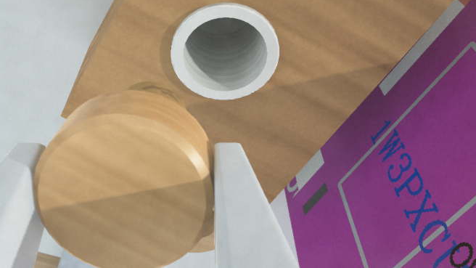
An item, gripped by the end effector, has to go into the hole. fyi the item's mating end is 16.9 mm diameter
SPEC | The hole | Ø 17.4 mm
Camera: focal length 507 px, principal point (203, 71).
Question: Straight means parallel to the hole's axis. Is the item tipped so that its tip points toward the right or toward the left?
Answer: Its tip points toward the right.
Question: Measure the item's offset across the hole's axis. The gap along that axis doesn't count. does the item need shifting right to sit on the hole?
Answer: yes
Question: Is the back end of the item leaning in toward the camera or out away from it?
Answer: toward
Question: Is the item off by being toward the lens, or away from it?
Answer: Away from the lens, 3.9 mm.
